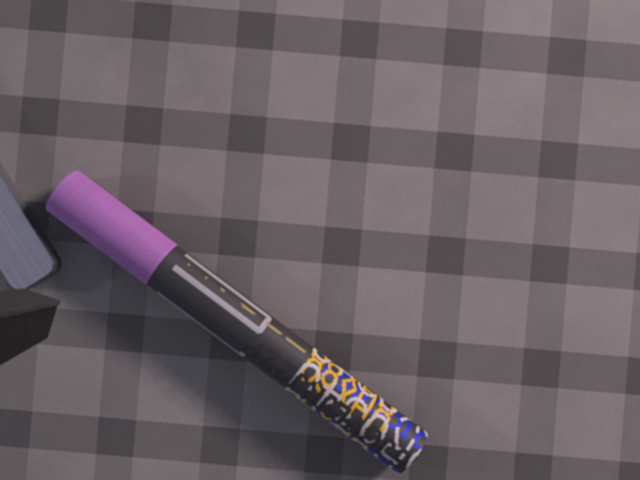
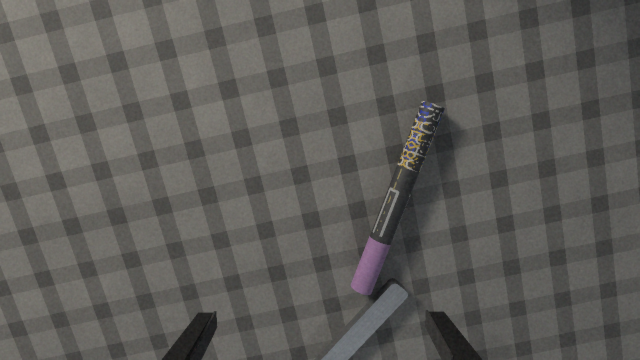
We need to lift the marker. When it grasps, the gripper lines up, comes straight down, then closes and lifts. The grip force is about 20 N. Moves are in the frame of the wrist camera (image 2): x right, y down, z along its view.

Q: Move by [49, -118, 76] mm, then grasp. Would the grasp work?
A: No

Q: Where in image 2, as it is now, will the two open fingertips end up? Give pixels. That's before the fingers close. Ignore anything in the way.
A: [322, 101] and [466, 100]

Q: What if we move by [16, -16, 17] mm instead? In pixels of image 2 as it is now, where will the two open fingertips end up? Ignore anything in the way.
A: [258, 275] and [447, 274]

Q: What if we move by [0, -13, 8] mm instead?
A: [221, 285] and [420, 284]

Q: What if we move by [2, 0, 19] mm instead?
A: [230, 305] and [418, 304]
